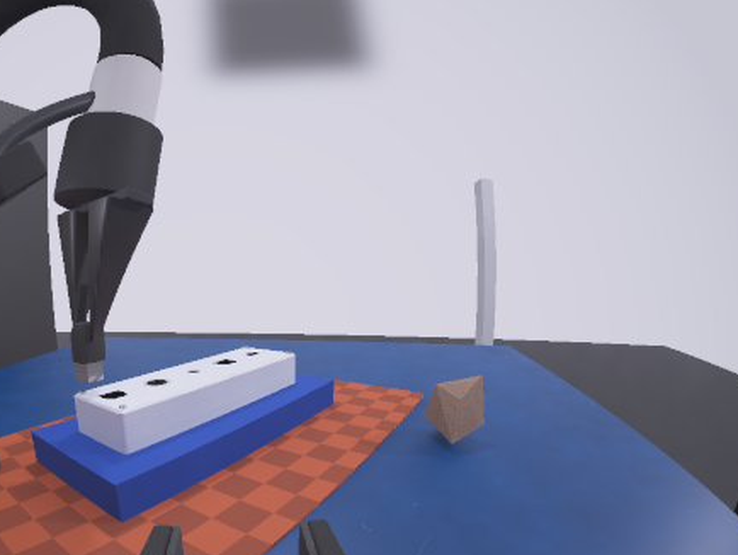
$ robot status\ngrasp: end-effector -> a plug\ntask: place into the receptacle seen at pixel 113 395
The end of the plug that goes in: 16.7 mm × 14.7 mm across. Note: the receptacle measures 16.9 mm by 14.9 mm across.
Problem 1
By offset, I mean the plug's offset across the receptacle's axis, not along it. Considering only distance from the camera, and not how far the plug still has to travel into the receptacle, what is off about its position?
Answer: It is too far from the camera

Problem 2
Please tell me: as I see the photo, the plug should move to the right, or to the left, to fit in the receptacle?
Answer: To the right

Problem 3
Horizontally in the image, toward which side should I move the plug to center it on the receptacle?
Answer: The right.

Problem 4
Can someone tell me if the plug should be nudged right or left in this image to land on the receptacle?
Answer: It should be nudged right.
